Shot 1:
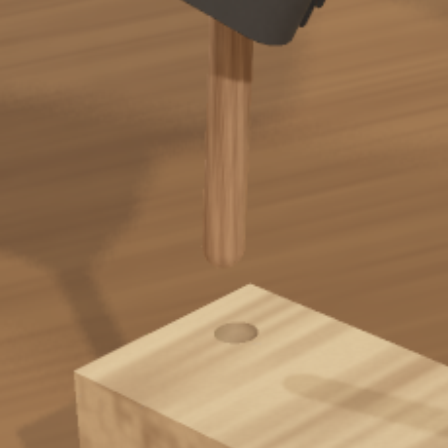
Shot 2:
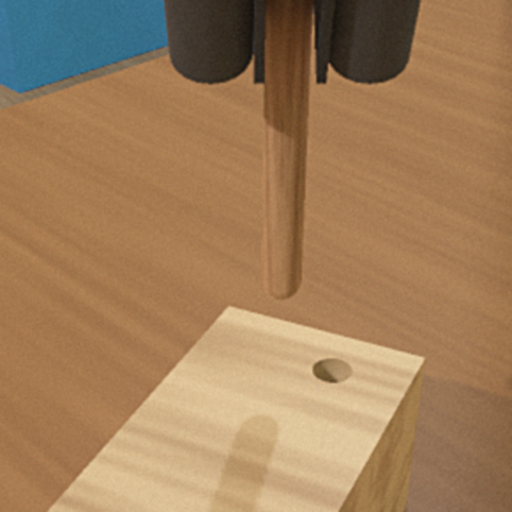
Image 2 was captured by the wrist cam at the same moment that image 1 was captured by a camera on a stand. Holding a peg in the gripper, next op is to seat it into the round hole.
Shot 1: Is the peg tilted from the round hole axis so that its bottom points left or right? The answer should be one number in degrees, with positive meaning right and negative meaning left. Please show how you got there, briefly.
Bottom at (222, 265)
20 mm back along its center line: (228, 117)
If it were straight, that would be at (214, 115)
The difference has a component of 13.3 px right
At about 8.4 px/mm, that's 13.3 / 8.4 = 1.6 mm
Its upper end leans asin(1.6 / 20) = 5° that way, so its bottom points left
Final answer: -5
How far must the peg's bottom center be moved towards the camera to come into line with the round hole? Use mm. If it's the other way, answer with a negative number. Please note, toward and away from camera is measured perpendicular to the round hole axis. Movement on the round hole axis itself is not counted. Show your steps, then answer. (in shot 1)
Shot 1: bottom at (222, 265), round hole at (236, 332)
Shot 2: bottom at (280, 295), round hole at (332, 370)
Let g be the gap along the axis, d the offset away from shot 1's camera, and s the offset to the right in shot 1
s ≈ -1.3 mm
In shot 1 it looks 8.4 mm out along the axis: 0.88 g + 0.48 d = 8.4
In shot 2 it looks -7.3 mm across the axis (right is positive): 0.89 d + 0.45 s = -7.3
Solving: g = 13.7 mm, d = -7.5 mm
Final answer: -7.5
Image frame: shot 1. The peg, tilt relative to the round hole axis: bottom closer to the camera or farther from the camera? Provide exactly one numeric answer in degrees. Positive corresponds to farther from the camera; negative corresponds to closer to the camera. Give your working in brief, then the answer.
Bottom at (222, 265)
20 mm back along its center line: (228, 117)
If it were straight, that would be at (214, 115)
The difference has a component of 1.7 px closer to the camera
At about 3.33 px/mm, that's 1.7 / 3.33 = 0.5 mm
Its upper end leans asin(0.5 / 20) = 1° that way, so its bottom points farther from the camera
Final answer: +1
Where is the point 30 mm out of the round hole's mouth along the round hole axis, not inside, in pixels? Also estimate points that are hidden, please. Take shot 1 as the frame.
(225, 117)
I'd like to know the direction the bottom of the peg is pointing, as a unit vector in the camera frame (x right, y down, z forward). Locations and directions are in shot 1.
[-0.02, 0.88, 0.48]
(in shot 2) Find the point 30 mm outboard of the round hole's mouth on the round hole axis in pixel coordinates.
(343, 176)
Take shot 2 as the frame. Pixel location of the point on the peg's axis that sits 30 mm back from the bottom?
(286, 82)
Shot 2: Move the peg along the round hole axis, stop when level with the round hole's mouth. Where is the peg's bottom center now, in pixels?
(279, 377)
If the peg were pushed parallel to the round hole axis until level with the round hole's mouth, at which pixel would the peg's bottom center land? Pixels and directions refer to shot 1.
(227, 361)
